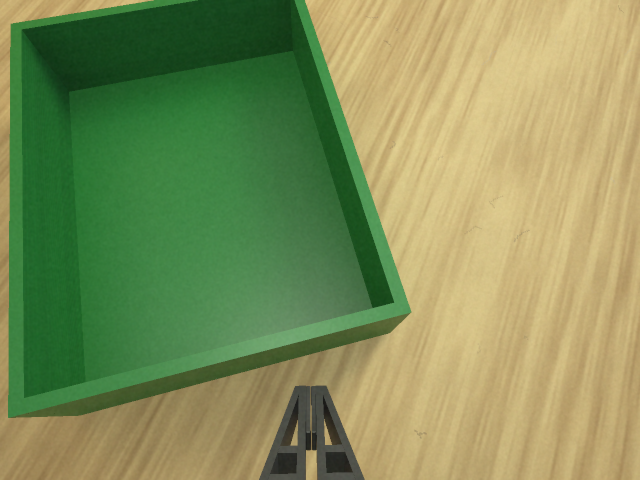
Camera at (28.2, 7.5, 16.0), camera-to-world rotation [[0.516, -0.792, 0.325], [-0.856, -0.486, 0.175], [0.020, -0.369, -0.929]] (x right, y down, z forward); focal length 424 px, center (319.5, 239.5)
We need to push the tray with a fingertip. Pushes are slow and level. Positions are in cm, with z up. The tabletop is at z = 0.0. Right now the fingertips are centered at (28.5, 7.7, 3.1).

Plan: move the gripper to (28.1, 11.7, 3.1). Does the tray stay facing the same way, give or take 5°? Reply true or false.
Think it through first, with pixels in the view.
The push goes from (310, 394) to (188, 331).
In the view, it goes mostly left.
The center of mass is at (201, 184). Projected to the push's height, it's at (189, 159).
The push's line passes below the center of mass.
Pushing left, below the center of mass, turns it clockwise.
Answer: false

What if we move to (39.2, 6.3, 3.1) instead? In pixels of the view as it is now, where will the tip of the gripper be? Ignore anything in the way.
(497, 144)

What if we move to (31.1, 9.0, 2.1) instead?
(317, 301)

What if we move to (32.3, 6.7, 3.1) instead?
(402, 299)

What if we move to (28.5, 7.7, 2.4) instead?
(310, 395)

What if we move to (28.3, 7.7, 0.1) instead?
(308, 401)

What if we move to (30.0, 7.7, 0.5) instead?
(332, 358)

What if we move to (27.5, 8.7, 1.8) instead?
(264, 406)
